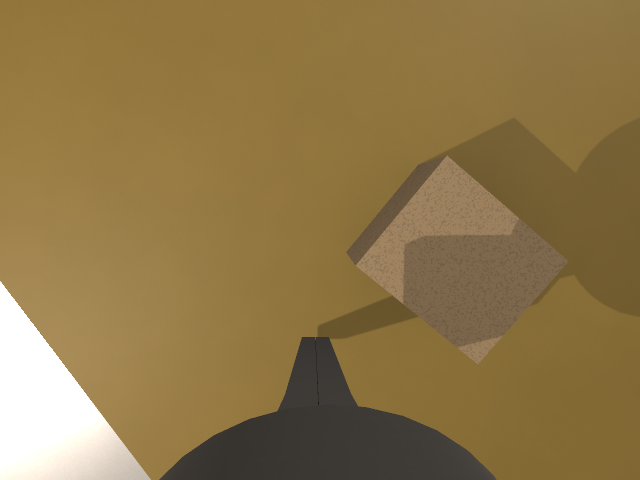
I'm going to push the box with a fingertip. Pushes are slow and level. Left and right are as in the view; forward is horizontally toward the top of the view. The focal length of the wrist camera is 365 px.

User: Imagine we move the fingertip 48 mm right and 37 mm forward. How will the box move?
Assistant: It slides along with almost no turn.
